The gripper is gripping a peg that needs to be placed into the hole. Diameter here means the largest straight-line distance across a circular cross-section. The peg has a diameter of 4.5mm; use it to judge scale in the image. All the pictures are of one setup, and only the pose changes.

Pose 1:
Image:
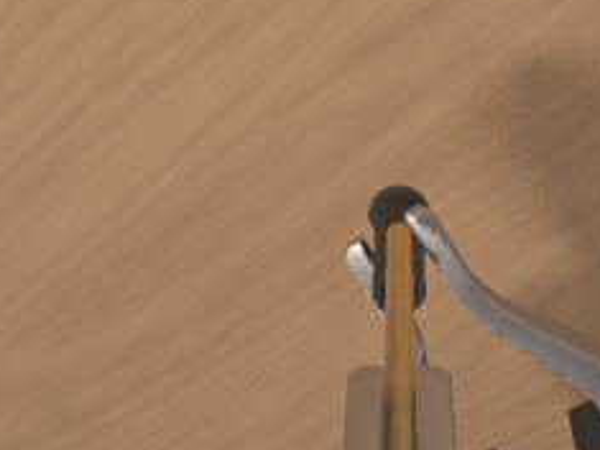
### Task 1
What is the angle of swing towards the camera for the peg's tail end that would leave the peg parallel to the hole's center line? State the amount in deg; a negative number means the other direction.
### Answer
0
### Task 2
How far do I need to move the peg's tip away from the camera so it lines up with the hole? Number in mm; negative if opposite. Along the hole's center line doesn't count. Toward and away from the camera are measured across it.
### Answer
12.0
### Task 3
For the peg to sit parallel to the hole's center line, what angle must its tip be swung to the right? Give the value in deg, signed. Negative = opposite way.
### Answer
0
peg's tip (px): (399,234)

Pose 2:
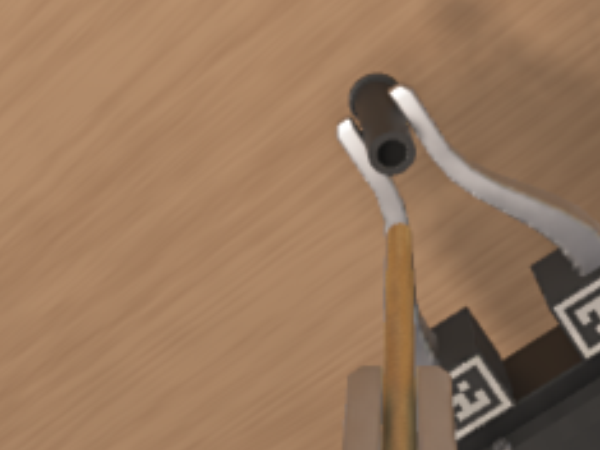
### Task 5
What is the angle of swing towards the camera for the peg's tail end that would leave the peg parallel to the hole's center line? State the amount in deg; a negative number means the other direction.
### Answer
-3
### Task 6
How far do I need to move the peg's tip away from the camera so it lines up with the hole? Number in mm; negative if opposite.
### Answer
-2.2
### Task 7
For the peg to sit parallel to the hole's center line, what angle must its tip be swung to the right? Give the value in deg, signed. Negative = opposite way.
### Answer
-8
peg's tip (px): (399,234)

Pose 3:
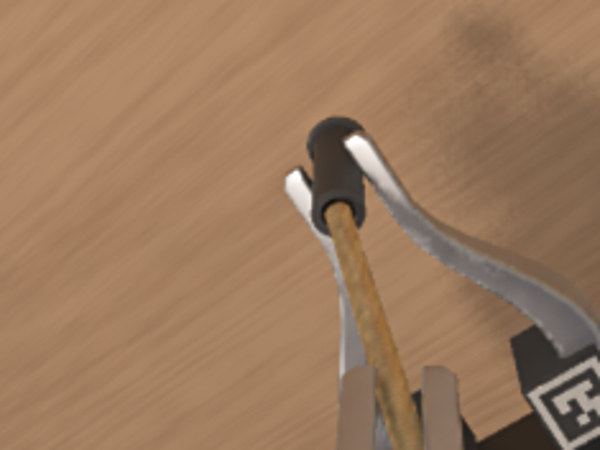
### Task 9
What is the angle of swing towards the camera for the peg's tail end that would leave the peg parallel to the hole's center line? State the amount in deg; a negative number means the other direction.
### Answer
7
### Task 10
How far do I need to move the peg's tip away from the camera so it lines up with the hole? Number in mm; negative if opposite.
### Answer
2.1
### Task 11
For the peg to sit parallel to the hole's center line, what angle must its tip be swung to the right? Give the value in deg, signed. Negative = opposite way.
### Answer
11
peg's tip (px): (338,213)

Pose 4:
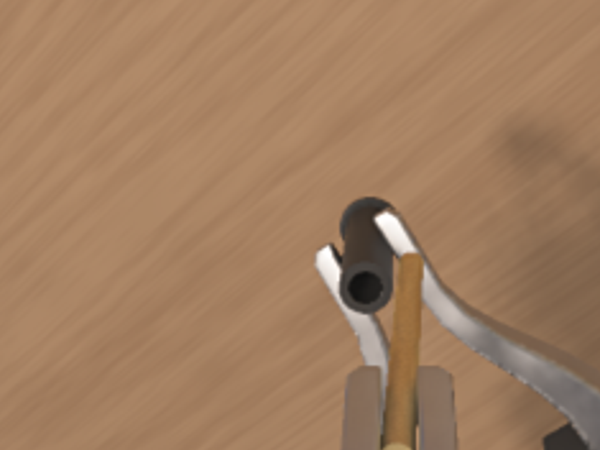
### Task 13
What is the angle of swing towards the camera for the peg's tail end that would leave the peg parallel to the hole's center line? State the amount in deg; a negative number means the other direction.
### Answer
0
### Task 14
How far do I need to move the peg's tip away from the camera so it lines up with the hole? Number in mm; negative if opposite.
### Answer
5.8
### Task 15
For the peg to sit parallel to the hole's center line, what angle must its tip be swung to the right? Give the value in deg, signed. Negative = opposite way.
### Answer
-3
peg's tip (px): (411,263)
